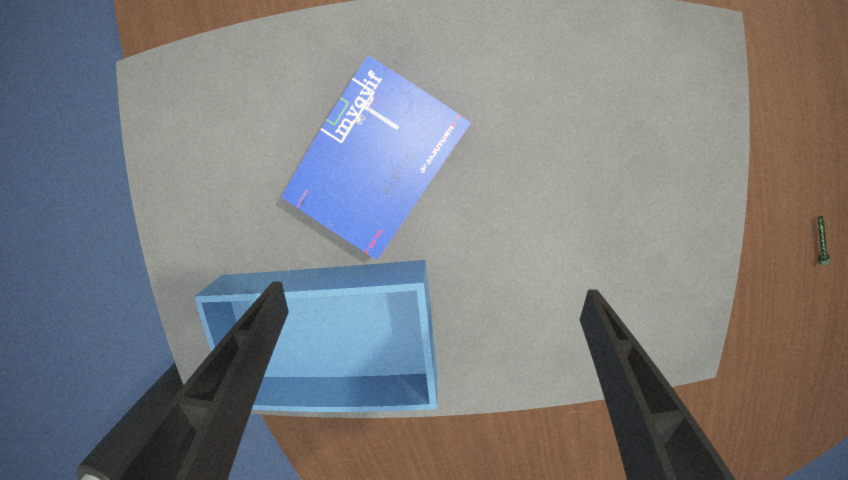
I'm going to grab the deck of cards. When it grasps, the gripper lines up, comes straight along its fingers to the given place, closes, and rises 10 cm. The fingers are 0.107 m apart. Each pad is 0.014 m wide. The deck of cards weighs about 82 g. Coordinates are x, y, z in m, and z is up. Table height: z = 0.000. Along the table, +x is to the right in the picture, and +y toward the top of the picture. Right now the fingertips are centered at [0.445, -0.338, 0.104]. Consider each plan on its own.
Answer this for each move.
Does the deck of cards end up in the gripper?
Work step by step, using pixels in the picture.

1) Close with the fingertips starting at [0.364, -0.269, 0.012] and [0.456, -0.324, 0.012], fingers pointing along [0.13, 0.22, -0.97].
Open fingertips: [290, 111] and [457, 209]
Their height above the table: 0.012 m
Way in: clear.
The fingers overlap it by 0.008 m from their tips.
Width at the pads: 0.064 m
Once gripped, the pads press on it head-on.
Weight: about 82 g
Center of mass: [374, 158]
The pads can hold that.
Answer: Yes.

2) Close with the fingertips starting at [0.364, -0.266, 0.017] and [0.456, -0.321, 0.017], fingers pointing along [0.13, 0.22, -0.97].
Open fingertips: [286, 105] and [458, 204]
Their height above the table: 0.017 m
Way in: clear.
The fingers overlap it by 0.003 m from their tips.
Width at the pads: 0.063 m
Once gripped, the pads press on it about 5° from head-on.
Weight: about 82 g
Center of mass: [374, 158]
The pads can hold that.
Answer: Yes.

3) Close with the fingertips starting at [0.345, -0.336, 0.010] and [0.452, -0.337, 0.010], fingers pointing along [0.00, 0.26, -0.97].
Open fingertips: [266, 227] and [449, 231]
Their height above the table: 0.010 m
Way in: clear.
The fingers overlap it by 0.010 m from their tips.
They meet a corner or a slope.
That's too steep for friction to hold.
Answer: No.

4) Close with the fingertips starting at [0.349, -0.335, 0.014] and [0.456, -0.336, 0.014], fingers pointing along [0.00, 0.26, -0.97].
Open fingertips: [269, 227] and [456, 231]
Their height above the table: 0.014 m
Way in: clear.
The fingers overlap it by 0.006 m from their tips.
They meet a corner or a slope.
That's too steep for friction to hold.
Answer: No.

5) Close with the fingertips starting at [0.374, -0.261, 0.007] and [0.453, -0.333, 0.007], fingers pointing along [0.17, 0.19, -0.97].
Open fingertips: [308, 95] and [451, 222]
Their height above the table: 0.007 m
Way in: clear.
The fingers overlap it by 0.013 m from their tips.
Width at the pads: 0.066 m
Once gripped, the pads press on it about 10° from head-on.
Weight: about 82 g
Center of mass: [374, 158]
The pads can hold that.
Answer: Yes.

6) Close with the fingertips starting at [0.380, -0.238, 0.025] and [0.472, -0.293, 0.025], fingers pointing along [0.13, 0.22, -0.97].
Open fingertips: [308, 49] and [490, 153]
Their height above the table: 0.025 m
Way in: clear.
Between the pads: nothing. They close 0.005 m short of it.
Answer: No.
